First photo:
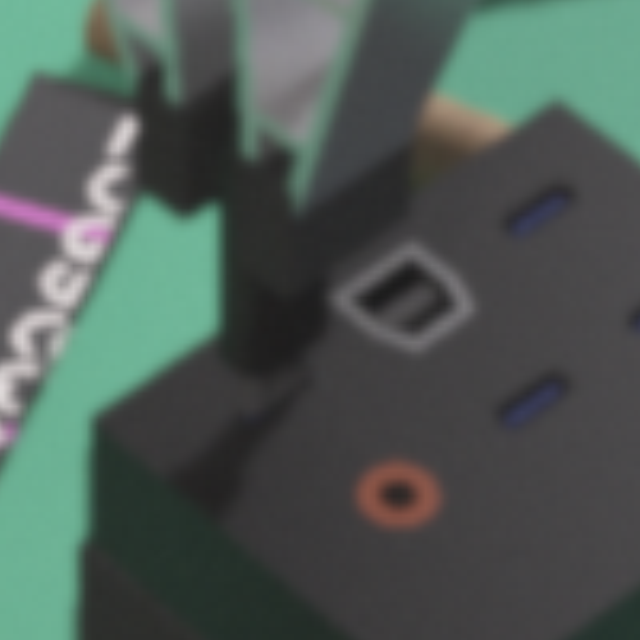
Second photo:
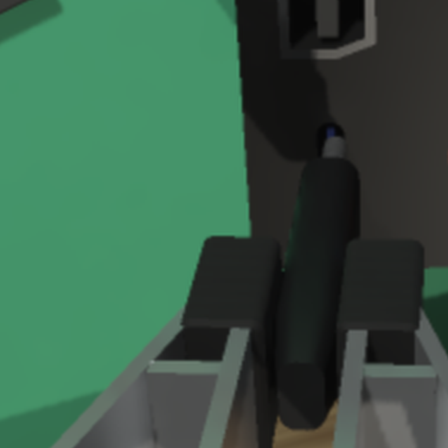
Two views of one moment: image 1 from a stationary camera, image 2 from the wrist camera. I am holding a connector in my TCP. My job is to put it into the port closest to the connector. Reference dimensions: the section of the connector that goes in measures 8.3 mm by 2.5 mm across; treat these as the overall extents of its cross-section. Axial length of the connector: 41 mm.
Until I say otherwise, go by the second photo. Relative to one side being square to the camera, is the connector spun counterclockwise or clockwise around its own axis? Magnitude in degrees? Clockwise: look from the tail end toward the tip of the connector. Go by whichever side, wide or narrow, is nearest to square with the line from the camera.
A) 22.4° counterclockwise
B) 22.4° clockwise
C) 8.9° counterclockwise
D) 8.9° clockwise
C

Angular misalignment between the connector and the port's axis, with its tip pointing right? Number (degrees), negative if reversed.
3.4

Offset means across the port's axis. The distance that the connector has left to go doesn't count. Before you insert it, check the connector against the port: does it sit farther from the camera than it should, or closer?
Farther
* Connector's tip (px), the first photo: (273, 392)
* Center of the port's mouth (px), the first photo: (274, 393)
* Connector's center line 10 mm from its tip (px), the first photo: (274, 320)
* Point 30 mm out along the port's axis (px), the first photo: (291, 178)
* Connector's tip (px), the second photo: (336, 168)
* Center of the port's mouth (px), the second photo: (331, 157)
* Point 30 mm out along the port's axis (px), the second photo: (325, 311)
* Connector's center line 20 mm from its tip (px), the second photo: (321, 266)
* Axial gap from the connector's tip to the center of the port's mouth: 1.2 mm
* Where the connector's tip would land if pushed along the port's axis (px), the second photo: (336, 163)
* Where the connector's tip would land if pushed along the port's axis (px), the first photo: (272, 400)

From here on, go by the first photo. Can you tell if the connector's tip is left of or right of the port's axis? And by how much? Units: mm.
0.1 mm left
